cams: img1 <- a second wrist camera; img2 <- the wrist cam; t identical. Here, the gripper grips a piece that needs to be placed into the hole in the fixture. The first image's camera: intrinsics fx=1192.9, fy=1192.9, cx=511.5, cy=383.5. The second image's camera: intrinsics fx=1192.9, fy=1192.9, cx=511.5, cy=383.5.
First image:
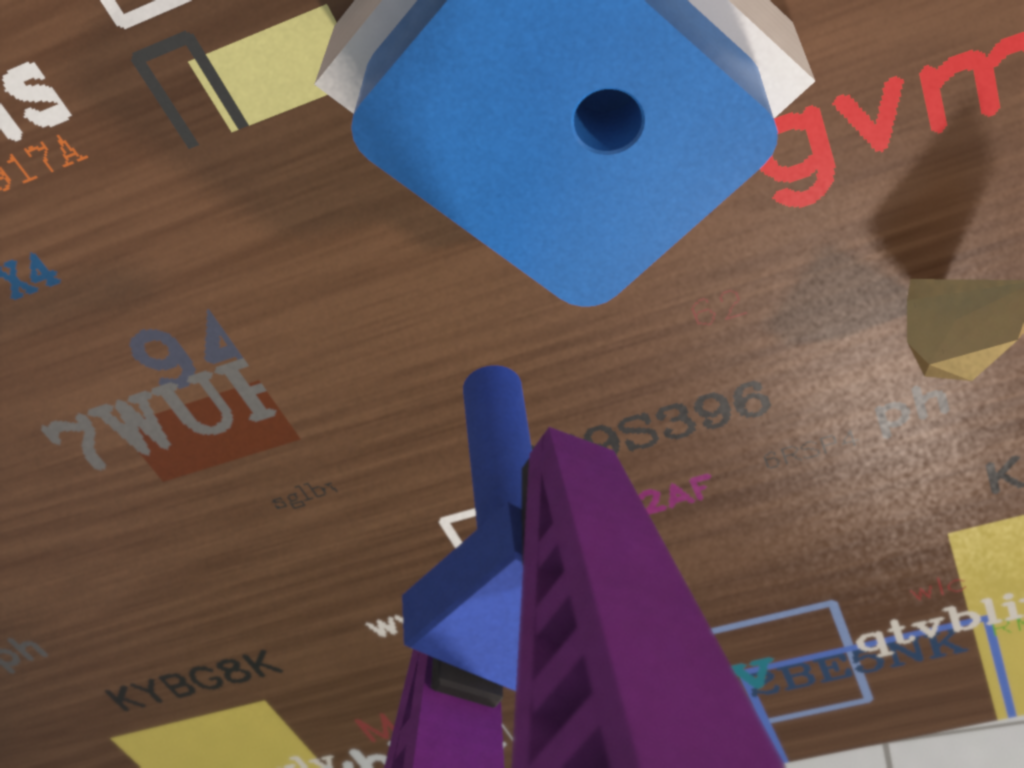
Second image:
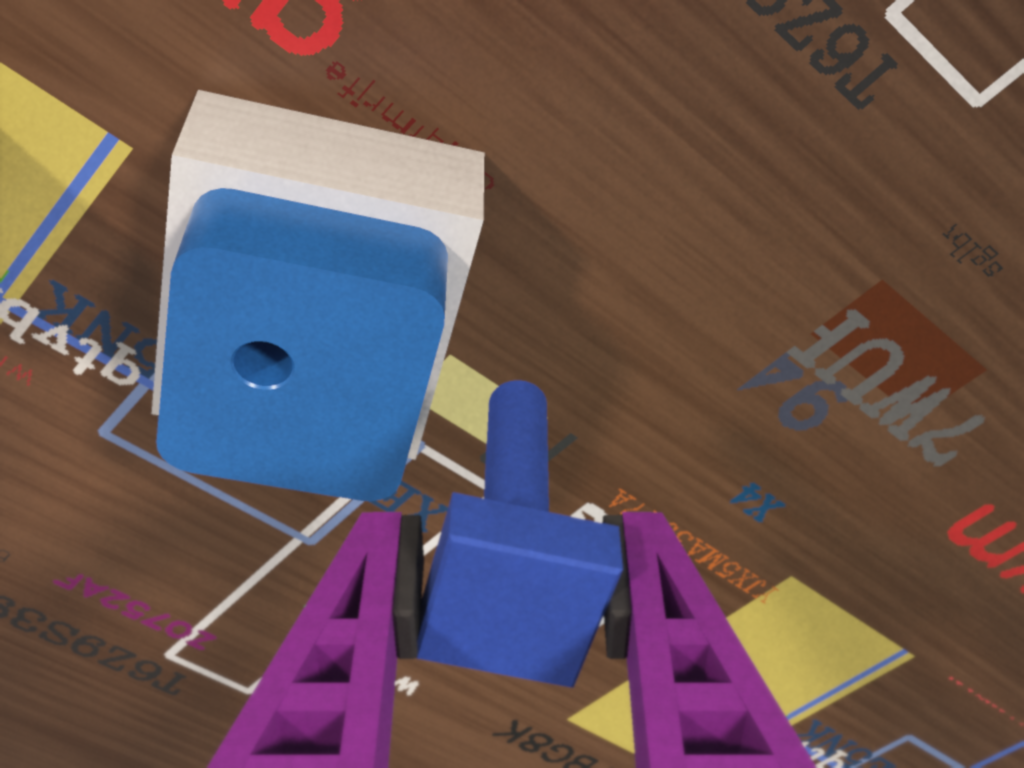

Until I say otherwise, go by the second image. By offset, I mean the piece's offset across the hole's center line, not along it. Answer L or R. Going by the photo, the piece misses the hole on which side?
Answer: R

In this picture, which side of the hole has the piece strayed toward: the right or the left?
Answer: It has strayed toward the right.

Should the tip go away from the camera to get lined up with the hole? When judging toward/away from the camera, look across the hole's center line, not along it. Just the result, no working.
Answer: yes

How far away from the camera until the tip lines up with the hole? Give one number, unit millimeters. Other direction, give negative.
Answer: 8

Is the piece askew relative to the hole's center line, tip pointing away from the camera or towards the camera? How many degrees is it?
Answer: away, 7°
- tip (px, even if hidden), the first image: (491, 384)
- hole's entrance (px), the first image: (607, 121)
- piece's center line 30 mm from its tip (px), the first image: (513, 550)
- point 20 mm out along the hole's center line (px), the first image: (614, 204)
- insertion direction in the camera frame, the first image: [0.02, -0.64, 0.77]
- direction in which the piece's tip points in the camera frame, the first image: [-0.10, -0.66, 0.74]
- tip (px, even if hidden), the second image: (517, 402)
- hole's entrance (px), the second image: (262, 365)
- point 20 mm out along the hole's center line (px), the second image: (240, 461)
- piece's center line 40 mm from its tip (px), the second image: (514, 604)
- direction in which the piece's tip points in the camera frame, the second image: [0.01, -0.56, 0.83]
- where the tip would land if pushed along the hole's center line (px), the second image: (516, 353)
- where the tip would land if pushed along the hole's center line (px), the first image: (494, 337)

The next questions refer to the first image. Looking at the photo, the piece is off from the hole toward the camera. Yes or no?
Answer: No

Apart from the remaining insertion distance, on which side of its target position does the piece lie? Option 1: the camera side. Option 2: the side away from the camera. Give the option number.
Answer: 2
